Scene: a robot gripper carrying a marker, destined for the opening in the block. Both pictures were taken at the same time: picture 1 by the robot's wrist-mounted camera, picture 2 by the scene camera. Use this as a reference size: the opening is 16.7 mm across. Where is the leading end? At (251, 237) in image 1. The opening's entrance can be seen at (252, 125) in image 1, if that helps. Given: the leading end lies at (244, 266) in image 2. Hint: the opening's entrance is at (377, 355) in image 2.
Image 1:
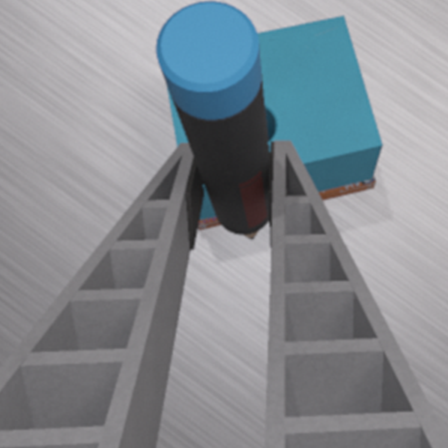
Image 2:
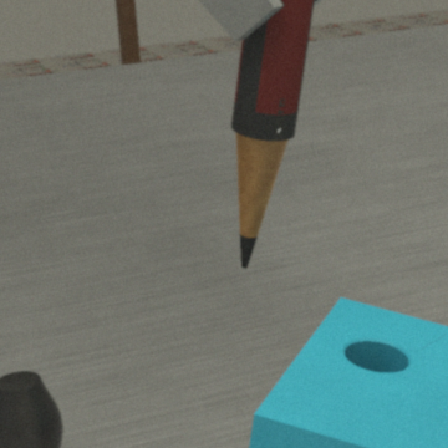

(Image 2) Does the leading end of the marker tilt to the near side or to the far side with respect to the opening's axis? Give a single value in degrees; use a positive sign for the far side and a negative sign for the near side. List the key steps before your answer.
If it were straight, the marker would be seen about 65° from end-on
It's seen about 65° from end-on
Its back end leans 65 - 65 = 0°
Answer: 0

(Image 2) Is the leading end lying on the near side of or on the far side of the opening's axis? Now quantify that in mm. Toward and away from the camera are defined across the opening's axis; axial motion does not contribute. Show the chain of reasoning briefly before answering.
Image 2: leading end at (244, 266), opening at (377, 355)
Image 1: leading end at (251, 237), opening at (252, 125)
Let g be the gap along the axis, d the offset away from image 2's camera, and s the offset to the right in image 2
s ≈ -37.6 mm
In image 2 it looks 16.1 mm out along the axis: 0.88 g + 0.46 d + 0.03 s = 16.1
In image 1 it looks -5.2 mm across the axis (right is positive): -0.95 d - 0.3 s = -5.2
Solving: g = 10.5 mm, d = 17.3 mm
Answer: far side, 17.3 mm
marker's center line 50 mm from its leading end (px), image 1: (241, 193)
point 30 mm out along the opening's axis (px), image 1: (247, 91)
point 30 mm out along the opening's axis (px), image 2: (397, 248)
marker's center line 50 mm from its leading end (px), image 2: (269, 85)
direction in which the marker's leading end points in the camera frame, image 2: [-0.15, 0.91, 0.39]
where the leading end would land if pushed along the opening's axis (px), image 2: (239, 301)
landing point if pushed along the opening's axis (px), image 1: (253, 244)
